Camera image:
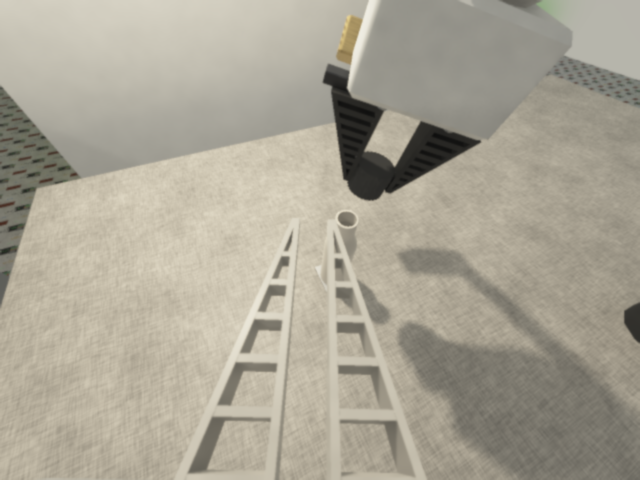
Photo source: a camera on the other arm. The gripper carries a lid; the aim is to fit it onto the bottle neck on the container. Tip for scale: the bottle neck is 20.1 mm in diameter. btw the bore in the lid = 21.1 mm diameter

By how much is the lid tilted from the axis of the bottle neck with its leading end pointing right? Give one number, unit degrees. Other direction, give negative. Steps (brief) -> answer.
Leading end at [364, 187]
20 mm back along its center line: [376, 165]
If it were straight, that would be at [371, 165]
The difference has a component of 5.2 px right
At about 1.54 px/mm, that's 5.2 / 1.54 = 3.4 mm
Its back end leans asin(3.4 / 20) = 10° that way, so its leading end points left
Answer: -10
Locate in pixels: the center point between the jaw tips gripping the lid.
[367, 183]
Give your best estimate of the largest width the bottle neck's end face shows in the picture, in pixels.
23
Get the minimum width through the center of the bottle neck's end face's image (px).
18
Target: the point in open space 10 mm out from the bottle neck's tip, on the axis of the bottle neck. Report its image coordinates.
[349, 211]
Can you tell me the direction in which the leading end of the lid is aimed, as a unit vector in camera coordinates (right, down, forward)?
[-0.25, 0.55, 0.80]
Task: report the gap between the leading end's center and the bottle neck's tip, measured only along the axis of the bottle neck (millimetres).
39.6
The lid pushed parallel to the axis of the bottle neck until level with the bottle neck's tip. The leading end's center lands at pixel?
[354, 220]
